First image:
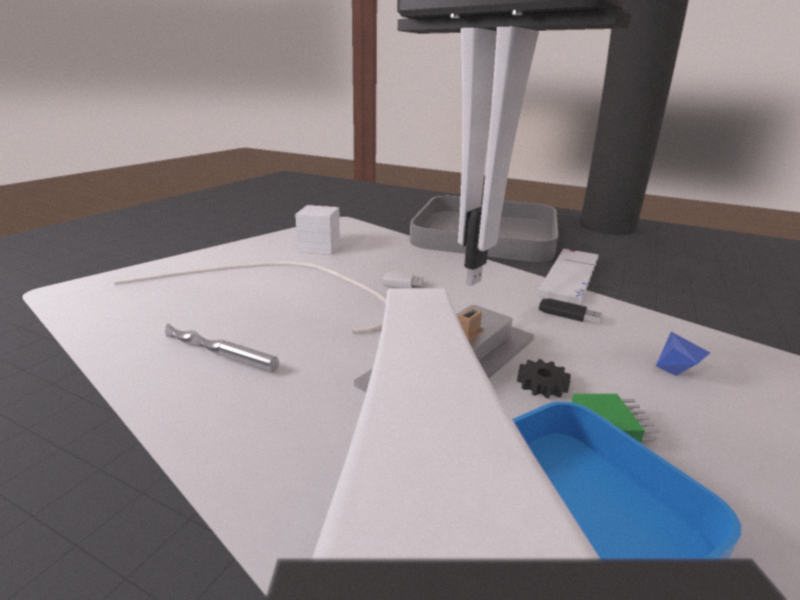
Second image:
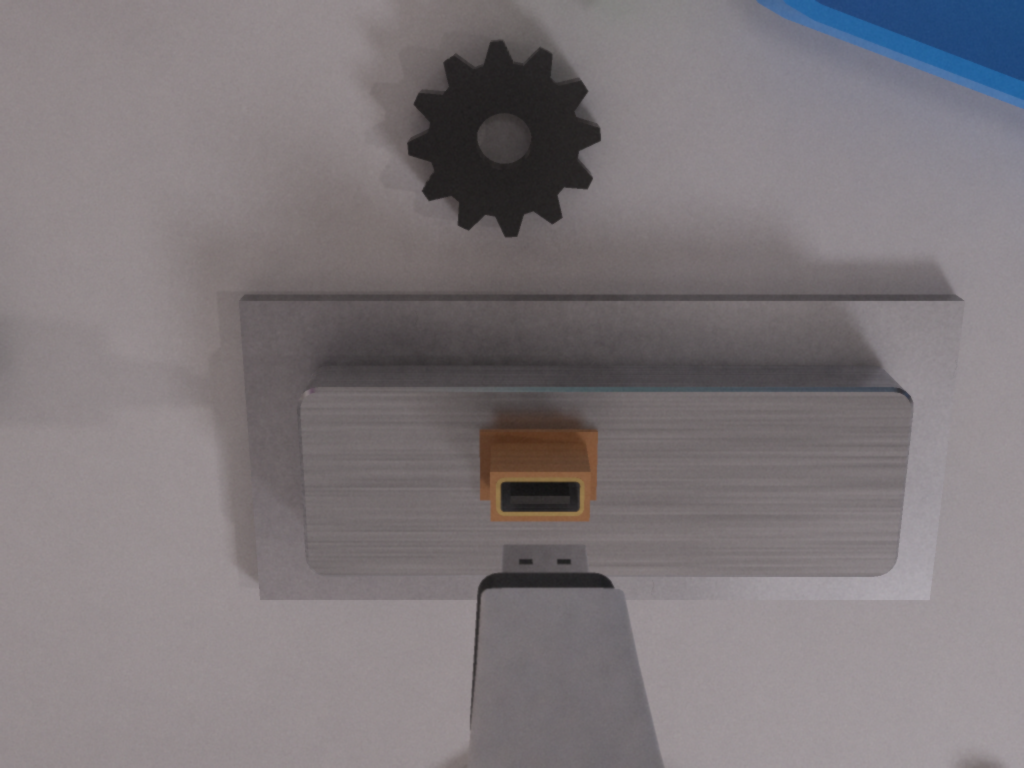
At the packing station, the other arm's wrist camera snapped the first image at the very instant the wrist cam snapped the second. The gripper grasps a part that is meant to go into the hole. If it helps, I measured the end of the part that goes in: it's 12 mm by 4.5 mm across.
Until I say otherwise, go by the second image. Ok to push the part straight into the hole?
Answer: Yes. It's lined up and straight, so slide it straight in.

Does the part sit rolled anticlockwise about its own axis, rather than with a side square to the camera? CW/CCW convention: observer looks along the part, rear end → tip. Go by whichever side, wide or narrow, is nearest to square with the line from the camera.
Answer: no
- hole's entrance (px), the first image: (470, 313)
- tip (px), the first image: (473, 282)
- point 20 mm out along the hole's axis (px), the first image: (473, 285)
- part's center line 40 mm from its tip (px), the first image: (480, 221)
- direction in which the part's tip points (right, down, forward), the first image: [-0.03, 0.90, 0.43]
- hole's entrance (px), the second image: (540, 496)
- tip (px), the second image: (543, 558)
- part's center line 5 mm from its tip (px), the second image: (544, 574)
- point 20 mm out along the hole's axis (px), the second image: (543, 551)
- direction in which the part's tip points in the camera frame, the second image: [0.00, -0.30, 0.95]
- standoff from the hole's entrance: 22.2 mm
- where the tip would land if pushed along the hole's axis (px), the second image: (540, 496)
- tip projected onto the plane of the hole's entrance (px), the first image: (470, 313)

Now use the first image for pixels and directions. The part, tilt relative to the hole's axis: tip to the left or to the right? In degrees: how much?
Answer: 0°
